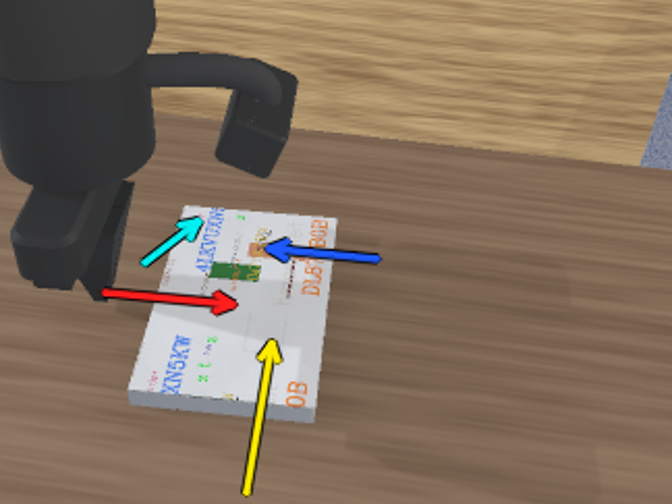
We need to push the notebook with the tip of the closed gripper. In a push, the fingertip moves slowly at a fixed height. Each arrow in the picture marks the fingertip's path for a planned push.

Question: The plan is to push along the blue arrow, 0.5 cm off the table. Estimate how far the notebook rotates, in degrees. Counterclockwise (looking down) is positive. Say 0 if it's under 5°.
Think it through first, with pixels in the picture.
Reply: The push goes from (376, 258) to (269, 248).
In the picture, it goes mostly left.
The center of mass is at (242, 303).
The push's line passes above the center of mass.
Pushing left, above the center of mass, turns it counterclockwise.
Answer: 21
